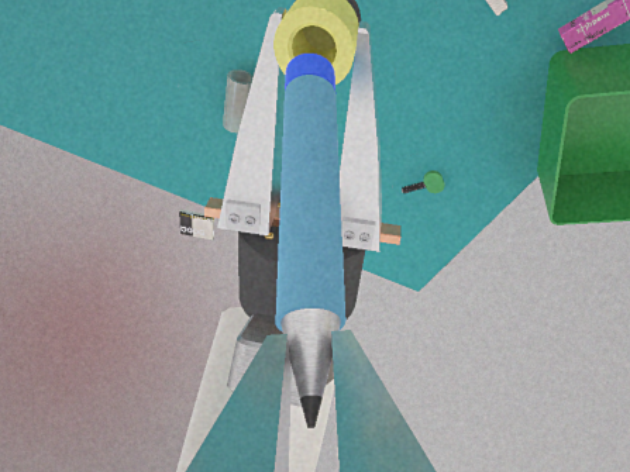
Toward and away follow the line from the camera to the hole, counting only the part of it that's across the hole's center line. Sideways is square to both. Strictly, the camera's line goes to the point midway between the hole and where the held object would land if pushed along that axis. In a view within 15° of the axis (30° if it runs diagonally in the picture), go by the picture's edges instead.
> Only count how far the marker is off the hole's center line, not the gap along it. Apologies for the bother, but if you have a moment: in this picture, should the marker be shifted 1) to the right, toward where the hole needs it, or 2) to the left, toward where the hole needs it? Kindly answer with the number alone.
2
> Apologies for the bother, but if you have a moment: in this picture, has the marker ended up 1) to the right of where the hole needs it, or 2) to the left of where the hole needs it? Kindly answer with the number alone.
1
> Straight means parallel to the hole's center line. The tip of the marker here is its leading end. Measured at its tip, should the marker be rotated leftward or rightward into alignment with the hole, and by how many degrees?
Rightward, 14°
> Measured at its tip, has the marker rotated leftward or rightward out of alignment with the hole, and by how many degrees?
Leftward, 14°
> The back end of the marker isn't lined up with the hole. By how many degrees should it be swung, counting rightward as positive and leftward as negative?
-14°
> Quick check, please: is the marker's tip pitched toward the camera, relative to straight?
Yes
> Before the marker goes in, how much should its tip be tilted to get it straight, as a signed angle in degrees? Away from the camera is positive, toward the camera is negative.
+14°
